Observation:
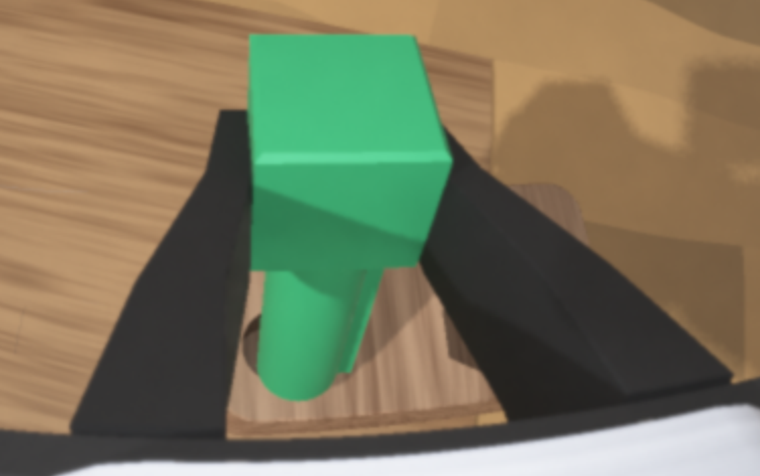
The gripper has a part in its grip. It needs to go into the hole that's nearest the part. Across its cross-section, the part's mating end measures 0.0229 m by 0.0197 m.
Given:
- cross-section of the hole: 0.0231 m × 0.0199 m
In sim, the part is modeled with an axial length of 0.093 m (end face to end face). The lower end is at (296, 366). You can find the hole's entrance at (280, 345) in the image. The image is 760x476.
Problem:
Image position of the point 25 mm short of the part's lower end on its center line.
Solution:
(306, 317)
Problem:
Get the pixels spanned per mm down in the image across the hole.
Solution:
3.8
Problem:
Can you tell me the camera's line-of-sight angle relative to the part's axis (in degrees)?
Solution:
26
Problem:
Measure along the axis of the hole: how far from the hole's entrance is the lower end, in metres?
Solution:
Unclear from nearly end-on: probably 0.0000 to 0.0170 m. A look from the side would help.
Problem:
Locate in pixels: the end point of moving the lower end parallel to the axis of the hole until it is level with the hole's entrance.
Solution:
(293, 370)
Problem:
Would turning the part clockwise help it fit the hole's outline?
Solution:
No.
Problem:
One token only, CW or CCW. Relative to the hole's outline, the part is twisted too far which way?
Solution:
CW
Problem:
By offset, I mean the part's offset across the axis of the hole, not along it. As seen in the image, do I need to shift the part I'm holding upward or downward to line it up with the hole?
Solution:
upward
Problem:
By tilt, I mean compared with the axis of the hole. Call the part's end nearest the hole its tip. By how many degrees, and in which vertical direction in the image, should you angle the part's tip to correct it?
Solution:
16° up
